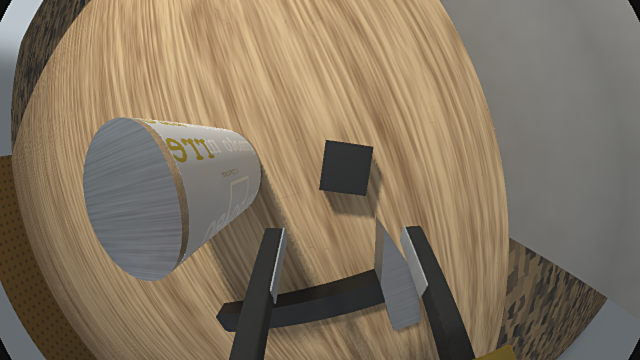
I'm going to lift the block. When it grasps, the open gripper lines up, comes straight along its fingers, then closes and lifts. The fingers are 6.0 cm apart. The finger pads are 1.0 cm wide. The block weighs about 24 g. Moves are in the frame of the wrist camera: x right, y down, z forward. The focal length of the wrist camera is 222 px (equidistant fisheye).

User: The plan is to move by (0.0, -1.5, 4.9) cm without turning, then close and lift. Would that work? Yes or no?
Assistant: No

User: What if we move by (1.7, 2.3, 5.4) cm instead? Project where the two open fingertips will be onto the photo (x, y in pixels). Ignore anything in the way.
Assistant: (318, 246) and (395, 244)

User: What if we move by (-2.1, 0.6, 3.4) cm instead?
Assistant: (263, 229) and (353, 230)

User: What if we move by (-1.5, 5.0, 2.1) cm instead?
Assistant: (271, 297) and (362, 298)

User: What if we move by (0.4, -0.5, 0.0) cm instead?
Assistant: (293, 224) and (408, 222)

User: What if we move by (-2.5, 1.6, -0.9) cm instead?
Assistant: (235, 267) and (355, 271)

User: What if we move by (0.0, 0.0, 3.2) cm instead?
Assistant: (293, 223) and (384, 222)
